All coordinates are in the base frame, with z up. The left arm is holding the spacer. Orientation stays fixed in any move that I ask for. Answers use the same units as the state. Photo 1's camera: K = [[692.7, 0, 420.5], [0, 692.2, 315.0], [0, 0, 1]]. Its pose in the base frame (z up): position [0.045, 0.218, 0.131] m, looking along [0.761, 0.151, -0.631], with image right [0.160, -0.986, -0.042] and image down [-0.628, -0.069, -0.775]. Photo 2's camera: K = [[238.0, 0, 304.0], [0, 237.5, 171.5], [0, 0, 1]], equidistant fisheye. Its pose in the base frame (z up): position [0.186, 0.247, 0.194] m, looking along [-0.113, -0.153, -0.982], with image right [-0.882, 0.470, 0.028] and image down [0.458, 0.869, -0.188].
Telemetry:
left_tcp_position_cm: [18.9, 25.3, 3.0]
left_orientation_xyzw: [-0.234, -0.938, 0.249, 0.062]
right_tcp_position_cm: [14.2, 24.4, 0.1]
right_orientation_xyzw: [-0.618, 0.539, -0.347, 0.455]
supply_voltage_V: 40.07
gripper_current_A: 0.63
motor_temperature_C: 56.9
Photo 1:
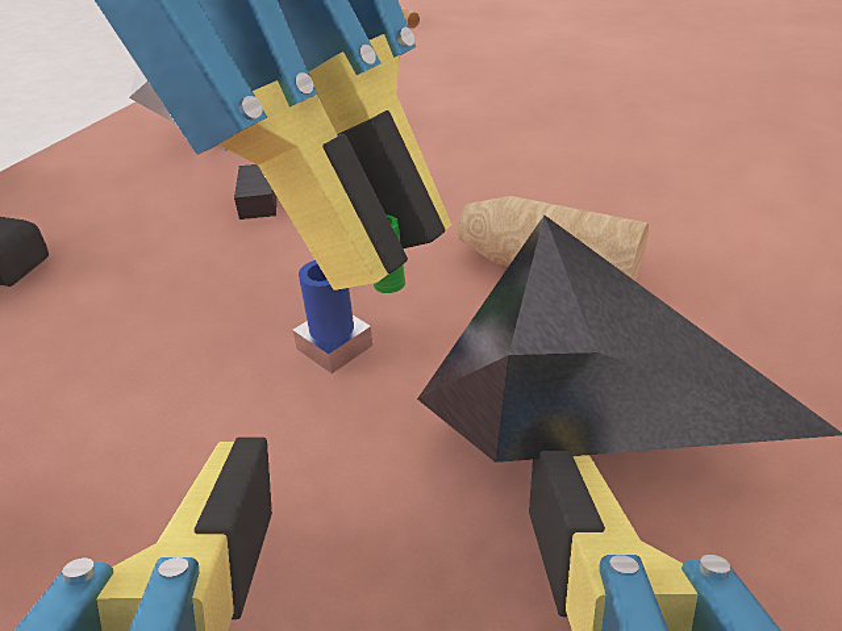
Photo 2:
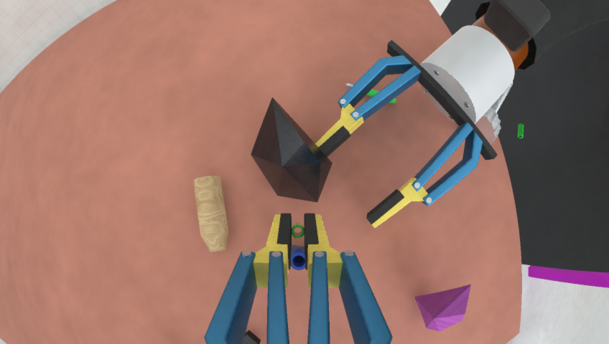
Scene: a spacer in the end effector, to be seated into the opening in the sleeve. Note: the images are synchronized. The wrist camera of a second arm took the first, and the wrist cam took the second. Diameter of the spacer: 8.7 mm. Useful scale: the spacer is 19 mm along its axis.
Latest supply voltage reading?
40.07 V
